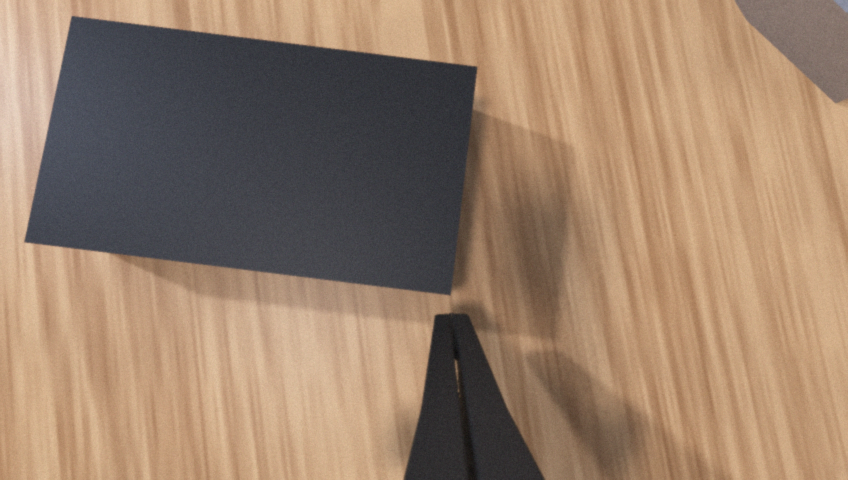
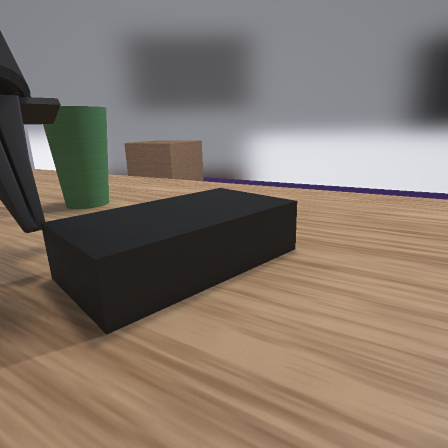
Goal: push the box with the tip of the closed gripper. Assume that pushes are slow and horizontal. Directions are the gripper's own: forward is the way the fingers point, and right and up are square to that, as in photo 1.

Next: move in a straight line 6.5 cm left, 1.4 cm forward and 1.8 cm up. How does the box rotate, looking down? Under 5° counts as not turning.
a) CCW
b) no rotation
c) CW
b

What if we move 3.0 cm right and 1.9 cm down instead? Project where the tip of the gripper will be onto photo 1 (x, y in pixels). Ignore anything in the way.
[541, 360]
